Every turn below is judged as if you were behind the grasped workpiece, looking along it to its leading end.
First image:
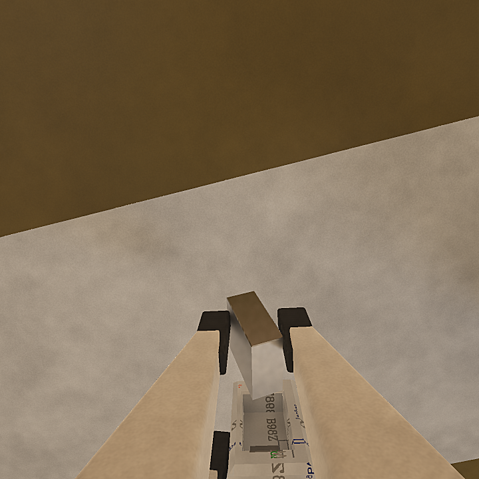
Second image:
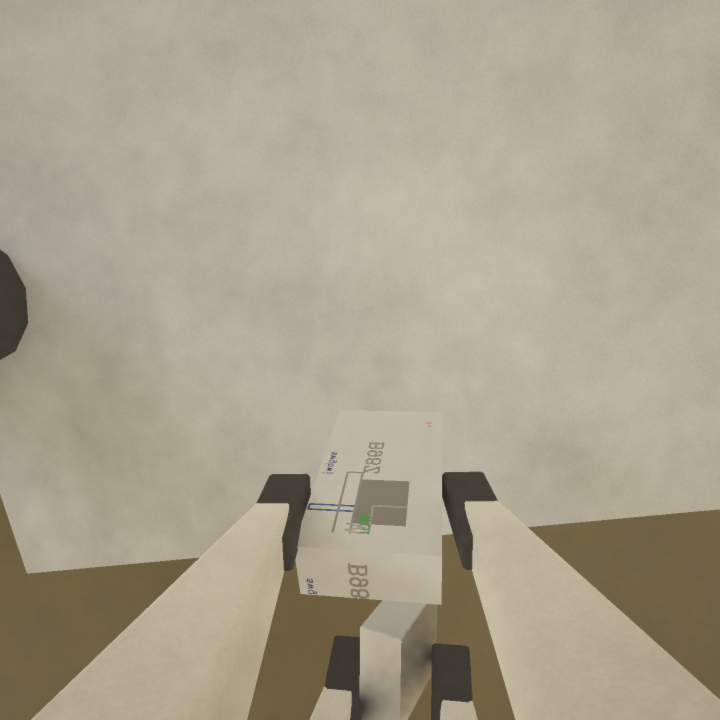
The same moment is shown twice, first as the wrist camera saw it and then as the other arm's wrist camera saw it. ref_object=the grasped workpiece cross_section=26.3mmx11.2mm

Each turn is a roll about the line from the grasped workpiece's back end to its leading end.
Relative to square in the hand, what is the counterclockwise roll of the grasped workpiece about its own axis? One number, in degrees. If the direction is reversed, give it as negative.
19

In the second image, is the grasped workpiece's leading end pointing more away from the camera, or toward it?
toward

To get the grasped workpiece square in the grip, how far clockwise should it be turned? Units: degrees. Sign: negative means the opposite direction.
19
